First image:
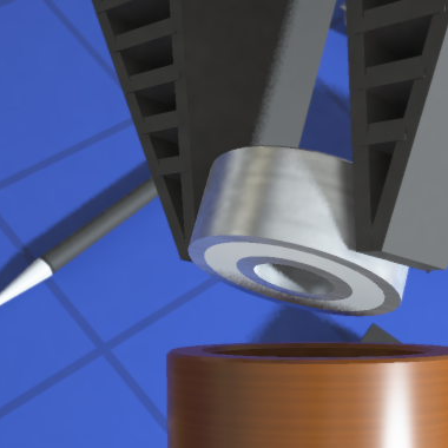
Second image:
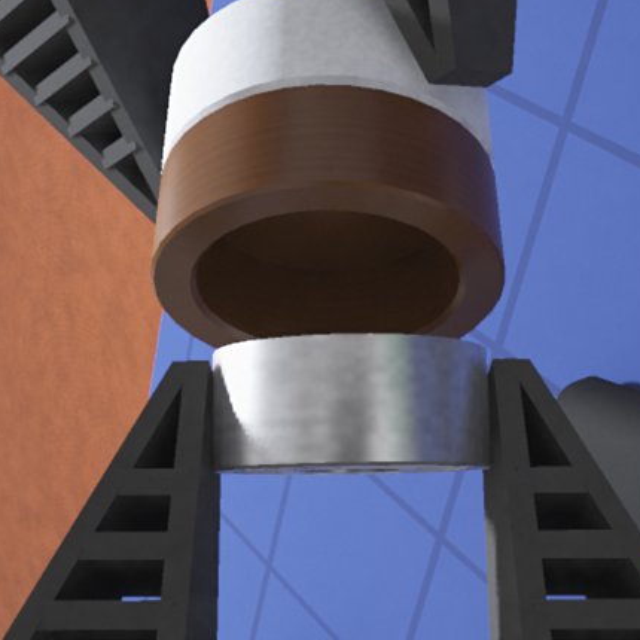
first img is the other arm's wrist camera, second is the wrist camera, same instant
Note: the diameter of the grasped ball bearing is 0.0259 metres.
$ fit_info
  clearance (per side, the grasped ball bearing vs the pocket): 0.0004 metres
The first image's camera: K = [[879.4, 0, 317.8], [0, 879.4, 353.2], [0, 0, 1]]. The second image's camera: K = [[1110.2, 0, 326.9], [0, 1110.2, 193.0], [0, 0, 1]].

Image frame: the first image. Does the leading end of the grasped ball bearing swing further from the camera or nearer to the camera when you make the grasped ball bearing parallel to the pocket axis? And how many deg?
16 degrees further
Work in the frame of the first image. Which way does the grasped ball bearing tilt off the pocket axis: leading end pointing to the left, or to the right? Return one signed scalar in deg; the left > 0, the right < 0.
+14
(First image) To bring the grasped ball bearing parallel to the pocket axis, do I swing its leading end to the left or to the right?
right
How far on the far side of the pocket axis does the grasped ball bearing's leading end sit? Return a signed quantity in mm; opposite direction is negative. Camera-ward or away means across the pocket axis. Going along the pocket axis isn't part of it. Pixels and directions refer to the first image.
+0.1
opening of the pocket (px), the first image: (318, 349)
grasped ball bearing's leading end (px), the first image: (294, 279)
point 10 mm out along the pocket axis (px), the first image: (318, 265)
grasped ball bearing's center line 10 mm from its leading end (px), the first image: (313, 202)
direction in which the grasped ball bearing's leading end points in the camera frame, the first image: [-0.23, 0.95, -0.21]
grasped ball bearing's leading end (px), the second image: (349, 354)
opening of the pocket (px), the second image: (327, 290)
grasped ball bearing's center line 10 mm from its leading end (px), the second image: (351, 462)
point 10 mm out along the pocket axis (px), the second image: (327, 379)
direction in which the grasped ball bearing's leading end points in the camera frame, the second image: [-0.01, -0.96, 0.27]
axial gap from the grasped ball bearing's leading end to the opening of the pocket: 8.3 mm
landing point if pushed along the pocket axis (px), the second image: (349, 280)
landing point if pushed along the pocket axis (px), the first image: (294, 349)
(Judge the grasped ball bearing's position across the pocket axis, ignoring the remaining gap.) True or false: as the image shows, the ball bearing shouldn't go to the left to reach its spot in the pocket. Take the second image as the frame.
False
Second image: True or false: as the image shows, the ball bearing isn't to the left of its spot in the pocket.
True
